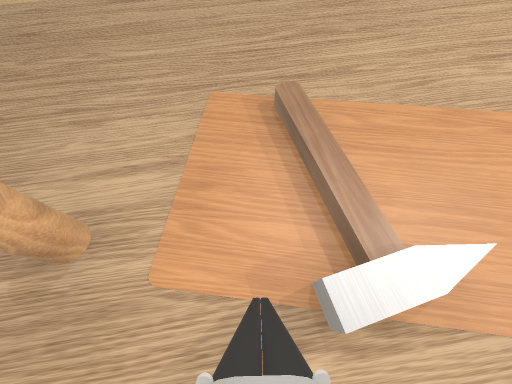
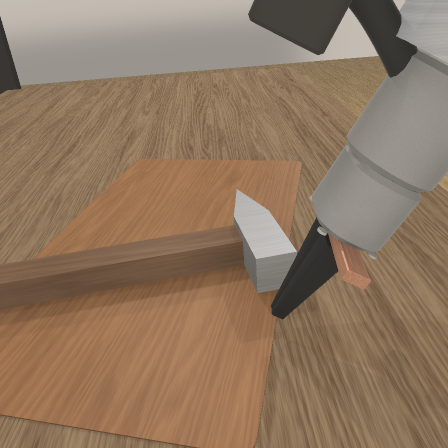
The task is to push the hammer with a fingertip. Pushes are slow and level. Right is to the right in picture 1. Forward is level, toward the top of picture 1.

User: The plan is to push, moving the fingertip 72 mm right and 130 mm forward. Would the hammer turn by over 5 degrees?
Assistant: Yes
